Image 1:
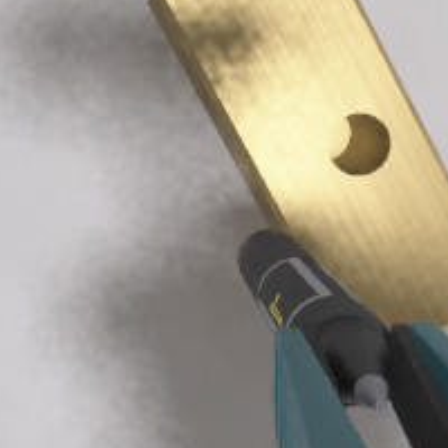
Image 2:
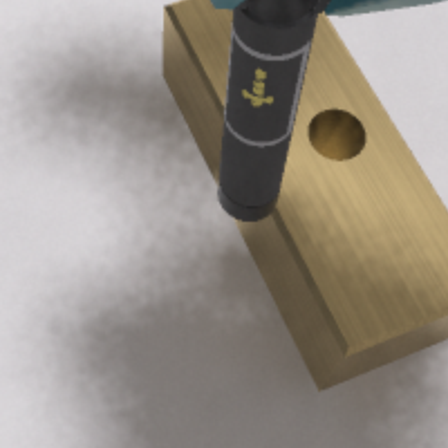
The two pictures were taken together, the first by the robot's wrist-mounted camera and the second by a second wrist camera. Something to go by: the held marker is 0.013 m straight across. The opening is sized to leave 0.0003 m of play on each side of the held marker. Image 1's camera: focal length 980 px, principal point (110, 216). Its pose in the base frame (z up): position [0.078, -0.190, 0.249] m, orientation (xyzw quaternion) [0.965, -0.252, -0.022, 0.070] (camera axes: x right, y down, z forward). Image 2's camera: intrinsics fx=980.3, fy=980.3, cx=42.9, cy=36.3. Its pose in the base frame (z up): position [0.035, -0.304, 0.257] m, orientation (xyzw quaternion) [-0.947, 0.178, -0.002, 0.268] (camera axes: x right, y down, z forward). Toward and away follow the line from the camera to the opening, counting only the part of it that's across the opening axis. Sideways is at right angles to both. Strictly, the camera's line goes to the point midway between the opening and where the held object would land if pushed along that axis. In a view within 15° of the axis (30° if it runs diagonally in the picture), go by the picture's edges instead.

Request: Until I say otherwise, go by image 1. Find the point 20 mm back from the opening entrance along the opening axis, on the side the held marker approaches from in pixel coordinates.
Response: (384, 152)

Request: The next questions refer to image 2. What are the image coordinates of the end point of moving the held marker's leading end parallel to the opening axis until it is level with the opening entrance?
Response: (243, 214)

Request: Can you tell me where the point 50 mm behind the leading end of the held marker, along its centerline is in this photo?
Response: (264, 83)

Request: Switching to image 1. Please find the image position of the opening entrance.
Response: (359, 144)

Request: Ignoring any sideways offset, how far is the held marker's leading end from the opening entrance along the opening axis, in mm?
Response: 11.4 mm

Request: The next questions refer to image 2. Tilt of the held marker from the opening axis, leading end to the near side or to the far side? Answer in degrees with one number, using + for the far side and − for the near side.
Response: -1

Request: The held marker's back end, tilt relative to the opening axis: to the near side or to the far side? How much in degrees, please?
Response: Far side, 1°

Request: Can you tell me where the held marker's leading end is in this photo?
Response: (247, 195)

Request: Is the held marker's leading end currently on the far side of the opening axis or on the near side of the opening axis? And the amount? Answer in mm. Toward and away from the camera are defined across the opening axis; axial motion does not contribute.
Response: Near side, 27.0 mm

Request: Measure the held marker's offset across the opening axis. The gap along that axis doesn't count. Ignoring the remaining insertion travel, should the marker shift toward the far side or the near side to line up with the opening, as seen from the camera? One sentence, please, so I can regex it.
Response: It should shift toward the far side.

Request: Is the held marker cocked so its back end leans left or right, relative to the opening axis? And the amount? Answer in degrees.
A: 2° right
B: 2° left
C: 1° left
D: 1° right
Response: B

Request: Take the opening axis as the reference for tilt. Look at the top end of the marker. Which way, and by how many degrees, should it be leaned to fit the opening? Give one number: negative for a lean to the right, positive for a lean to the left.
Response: -2°

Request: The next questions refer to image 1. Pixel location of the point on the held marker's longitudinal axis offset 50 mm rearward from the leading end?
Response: (308, 311)

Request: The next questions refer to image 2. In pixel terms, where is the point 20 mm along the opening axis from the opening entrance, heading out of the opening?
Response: (351, 96)

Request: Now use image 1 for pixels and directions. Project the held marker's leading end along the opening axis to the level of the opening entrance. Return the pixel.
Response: (260, 249)

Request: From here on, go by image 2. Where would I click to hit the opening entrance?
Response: (336, 134)

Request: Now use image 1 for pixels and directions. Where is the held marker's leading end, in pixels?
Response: (268, 259)

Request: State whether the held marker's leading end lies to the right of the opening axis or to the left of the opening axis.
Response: Left

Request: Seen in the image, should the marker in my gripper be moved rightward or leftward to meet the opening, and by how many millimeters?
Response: Rightward, 20.5 mm
